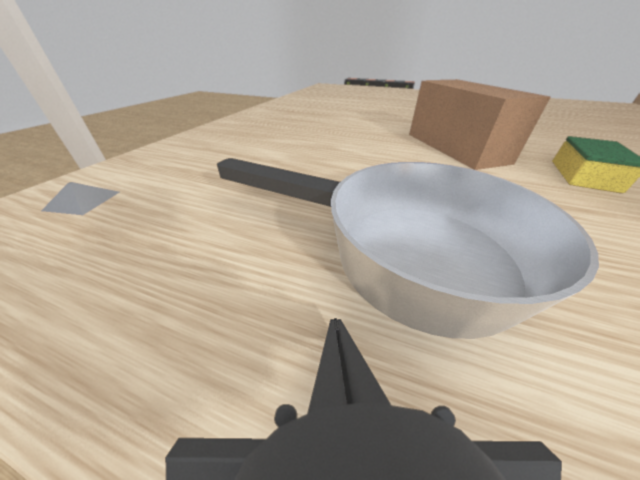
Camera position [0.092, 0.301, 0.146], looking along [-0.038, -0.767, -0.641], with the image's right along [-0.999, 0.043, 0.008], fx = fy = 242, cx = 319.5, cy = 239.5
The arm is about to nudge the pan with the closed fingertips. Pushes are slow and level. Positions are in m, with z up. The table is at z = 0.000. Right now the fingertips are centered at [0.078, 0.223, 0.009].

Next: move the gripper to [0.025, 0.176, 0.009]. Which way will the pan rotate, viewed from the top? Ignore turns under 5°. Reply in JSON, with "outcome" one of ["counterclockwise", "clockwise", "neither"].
{"outcome": "neither"}

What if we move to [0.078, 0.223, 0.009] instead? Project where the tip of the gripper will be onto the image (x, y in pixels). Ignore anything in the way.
[334, 329]

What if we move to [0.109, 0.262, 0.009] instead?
[279, 406]

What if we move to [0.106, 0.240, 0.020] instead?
[285, 351]
